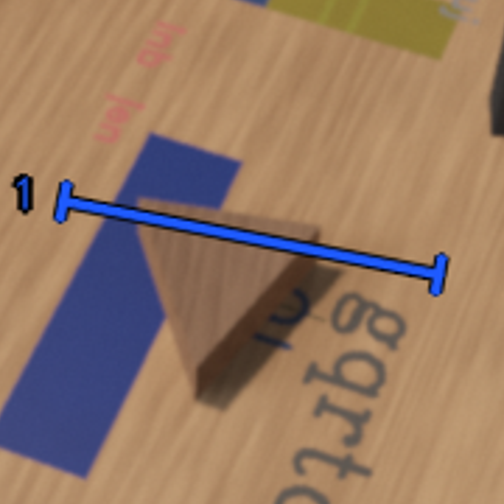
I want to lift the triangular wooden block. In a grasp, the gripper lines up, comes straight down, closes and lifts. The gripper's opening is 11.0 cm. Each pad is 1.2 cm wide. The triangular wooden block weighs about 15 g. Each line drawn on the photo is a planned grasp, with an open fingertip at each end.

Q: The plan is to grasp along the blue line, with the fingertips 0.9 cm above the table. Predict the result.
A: It's held firmly, and lifts cleanly.
